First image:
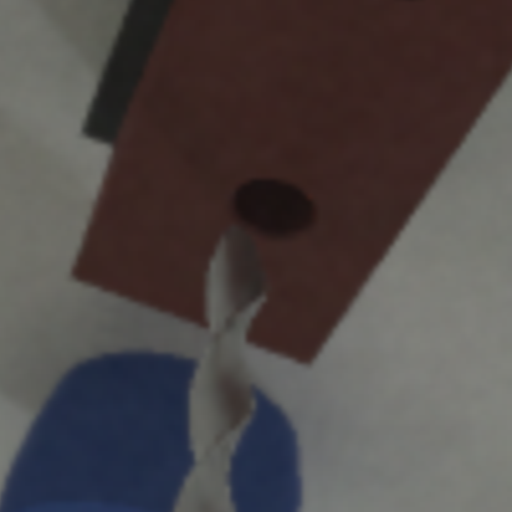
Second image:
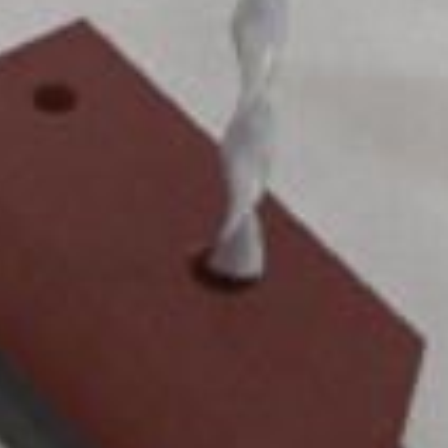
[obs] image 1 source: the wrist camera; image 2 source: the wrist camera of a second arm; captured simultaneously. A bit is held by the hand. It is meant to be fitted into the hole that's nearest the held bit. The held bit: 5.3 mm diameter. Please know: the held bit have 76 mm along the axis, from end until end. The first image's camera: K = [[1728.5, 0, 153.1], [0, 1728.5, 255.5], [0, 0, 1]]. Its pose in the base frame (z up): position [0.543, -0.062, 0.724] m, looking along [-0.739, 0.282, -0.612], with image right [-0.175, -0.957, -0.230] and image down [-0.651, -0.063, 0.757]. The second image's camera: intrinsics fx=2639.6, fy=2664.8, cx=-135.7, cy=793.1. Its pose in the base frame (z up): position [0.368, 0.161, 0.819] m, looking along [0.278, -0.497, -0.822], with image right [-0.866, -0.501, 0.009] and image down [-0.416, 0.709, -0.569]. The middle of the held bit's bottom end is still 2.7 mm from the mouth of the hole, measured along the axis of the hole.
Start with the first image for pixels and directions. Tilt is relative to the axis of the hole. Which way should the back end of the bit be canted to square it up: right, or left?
It should be canted left.

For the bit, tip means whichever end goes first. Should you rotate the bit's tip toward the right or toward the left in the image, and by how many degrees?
Toward the right, 5°

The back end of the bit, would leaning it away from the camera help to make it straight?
Yes

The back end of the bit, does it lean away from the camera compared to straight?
No

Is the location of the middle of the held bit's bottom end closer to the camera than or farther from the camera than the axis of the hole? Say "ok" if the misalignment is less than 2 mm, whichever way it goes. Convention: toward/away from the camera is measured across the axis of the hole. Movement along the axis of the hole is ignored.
Farther

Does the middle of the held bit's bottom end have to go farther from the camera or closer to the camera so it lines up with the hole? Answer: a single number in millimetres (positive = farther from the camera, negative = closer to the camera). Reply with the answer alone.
-2.6
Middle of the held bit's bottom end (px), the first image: [242, 247]
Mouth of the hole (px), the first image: [272, 210]
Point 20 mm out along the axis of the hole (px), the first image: [225, 397]
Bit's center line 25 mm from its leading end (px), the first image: [213, 471]
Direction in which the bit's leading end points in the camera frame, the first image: [0.13, -0.69, 0.72]
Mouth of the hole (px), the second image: [224, 265]
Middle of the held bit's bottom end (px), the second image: [235, 267]
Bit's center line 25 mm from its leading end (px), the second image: [257, 43]
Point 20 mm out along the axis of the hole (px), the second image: [250, 111]
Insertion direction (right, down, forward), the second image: [-0.01, 0.57, 0.82]
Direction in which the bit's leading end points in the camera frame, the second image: [0.02, 0.69, 0.72]
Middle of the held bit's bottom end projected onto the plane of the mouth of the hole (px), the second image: [232, 286]
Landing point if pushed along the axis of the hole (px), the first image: [248, 224]

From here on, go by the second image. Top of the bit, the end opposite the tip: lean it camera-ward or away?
Camera-ward

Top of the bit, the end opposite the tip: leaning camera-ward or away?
Away
